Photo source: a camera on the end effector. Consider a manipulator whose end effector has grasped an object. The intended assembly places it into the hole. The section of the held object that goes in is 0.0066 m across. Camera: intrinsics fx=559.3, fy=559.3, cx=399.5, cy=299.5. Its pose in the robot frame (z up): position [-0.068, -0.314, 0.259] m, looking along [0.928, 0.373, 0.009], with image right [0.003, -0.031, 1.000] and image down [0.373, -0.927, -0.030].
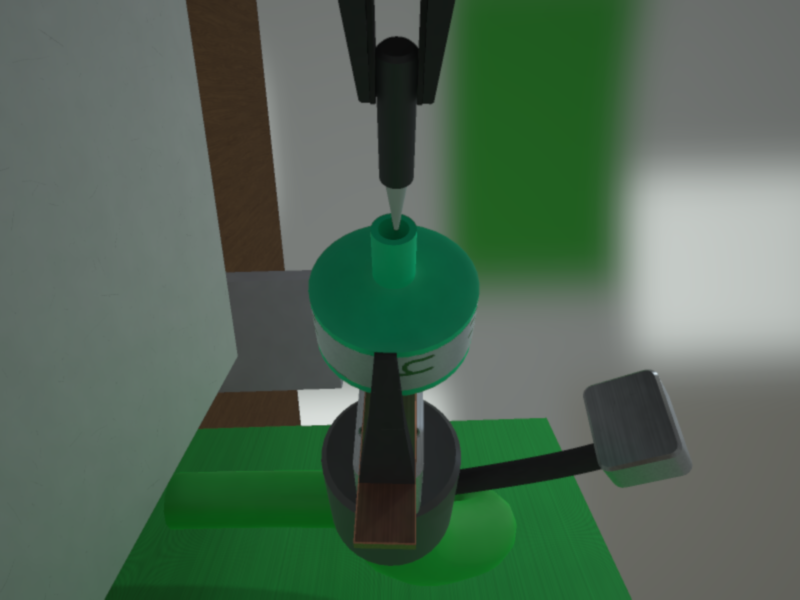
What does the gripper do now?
Tilt the object's back end 6° further from the camera, pivoting on its leading end. Shift the object 9 mm further from the camera. Then slide it straight in.

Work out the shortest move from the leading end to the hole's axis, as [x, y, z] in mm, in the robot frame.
[2.7, 8.7, -0.6]

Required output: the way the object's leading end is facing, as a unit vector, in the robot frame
[0.98, -0.19, -0.02]

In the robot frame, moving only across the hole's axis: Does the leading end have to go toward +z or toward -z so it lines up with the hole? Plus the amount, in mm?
-z, 1 mm

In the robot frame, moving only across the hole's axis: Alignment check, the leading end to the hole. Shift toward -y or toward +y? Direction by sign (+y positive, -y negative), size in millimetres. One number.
9

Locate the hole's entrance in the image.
(393, 228)

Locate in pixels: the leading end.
(396, 228)

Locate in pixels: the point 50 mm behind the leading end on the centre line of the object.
(396, 83)

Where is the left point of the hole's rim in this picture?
(377, 228)

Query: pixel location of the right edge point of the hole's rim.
(409, 228)

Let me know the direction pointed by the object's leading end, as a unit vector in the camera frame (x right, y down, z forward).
[-0.01, 0.55, 0.84]

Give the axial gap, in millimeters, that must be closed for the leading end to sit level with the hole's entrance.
9 mm

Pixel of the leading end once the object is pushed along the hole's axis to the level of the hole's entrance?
(396, 248)

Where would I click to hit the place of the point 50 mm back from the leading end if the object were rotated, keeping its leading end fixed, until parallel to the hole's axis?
(395, 70)
